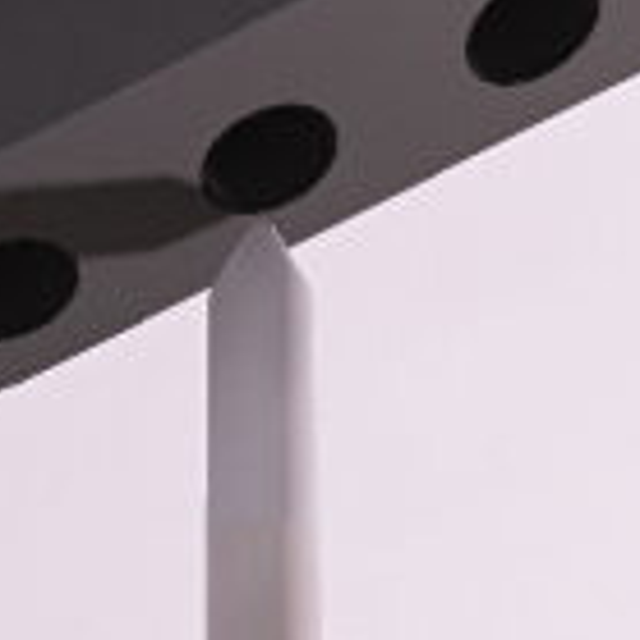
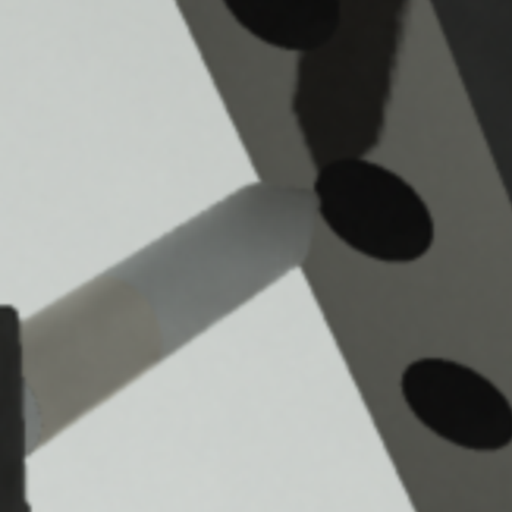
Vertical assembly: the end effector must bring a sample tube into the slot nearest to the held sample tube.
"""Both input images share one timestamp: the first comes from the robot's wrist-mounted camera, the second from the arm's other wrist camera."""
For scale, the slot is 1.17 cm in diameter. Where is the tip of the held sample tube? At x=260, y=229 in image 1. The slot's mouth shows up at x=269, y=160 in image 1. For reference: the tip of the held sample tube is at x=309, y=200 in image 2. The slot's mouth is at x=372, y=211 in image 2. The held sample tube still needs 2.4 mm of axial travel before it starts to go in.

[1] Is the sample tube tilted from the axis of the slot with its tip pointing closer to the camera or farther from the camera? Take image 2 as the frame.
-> farther

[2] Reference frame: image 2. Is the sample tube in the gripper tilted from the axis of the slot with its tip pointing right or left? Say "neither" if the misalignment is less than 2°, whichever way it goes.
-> right
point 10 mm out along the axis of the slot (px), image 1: x=316, y=251
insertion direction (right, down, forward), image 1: [-0.38, -0.80, 0.47]
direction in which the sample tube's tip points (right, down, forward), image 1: [-0.04, -0.85, 0.53]
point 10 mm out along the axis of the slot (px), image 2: x=318, y=283
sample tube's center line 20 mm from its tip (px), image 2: x=188, y=280
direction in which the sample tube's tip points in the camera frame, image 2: [0.60, -0.32, 0.74]
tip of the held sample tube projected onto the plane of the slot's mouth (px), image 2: x=322, y=184
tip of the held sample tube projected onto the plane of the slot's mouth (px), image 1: x=250, y=208
